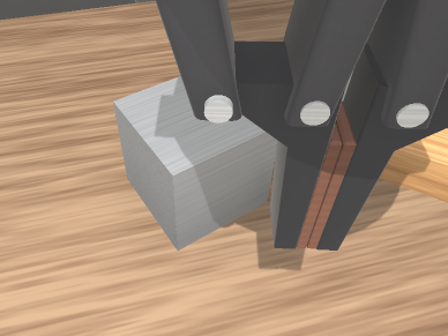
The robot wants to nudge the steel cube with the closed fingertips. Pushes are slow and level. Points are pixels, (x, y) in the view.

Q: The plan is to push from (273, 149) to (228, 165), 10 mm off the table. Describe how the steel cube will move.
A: It slides along with almost no turn.
